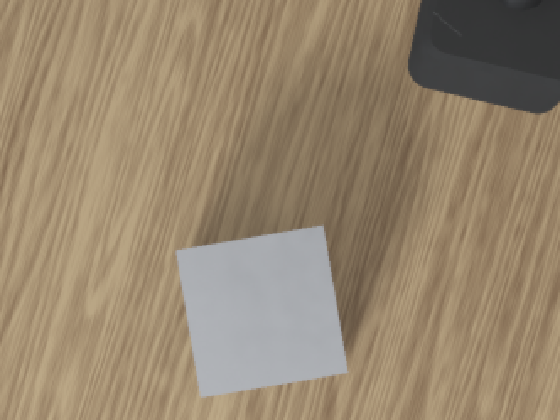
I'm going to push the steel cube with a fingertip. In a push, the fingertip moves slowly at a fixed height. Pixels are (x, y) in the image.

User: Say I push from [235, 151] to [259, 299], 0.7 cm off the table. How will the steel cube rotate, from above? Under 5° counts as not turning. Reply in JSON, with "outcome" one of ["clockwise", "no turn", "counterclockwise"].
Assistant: {"outcome": "no turn"}
